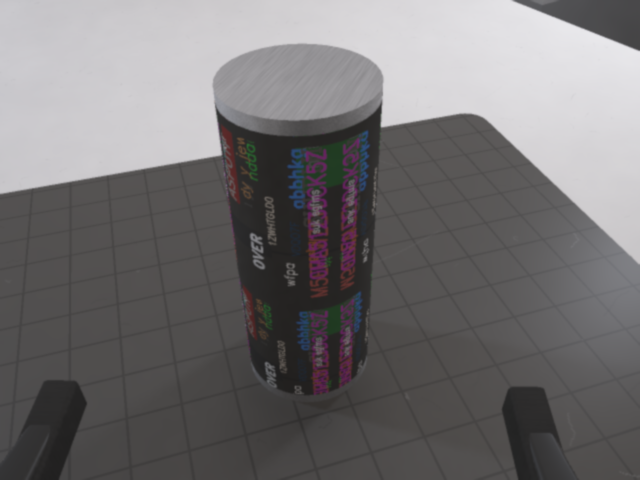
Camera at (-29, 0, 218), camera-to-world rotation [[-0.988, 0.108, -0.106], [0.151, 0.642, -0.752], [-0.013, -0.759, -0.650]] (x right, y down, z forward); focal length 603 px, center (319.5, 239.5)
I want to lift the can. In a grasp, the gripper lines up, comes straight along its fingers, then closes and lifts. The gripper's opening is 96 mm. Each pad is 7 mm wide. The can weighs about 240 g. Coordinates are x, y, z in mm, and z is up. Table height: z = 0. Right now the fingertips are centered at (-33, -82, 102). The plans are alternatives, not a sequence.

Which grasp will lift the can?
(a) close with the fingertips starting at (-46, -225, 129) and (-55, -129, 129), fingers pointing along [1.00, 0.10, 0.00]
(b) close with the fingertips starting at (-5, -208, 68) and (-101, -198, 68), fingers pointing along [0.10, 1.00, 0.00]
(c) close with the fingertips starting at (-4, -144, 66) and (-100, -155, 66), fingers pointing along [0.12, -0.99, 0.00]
(a)

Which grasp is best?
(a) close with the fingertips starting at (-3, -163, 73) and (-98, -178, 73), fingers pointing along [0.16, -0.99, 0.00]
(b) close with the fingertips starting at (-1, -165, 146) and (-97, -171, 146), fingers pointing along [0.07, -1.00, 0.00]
(a)

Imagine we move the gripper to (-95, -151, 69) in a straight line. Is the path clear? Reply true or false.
false
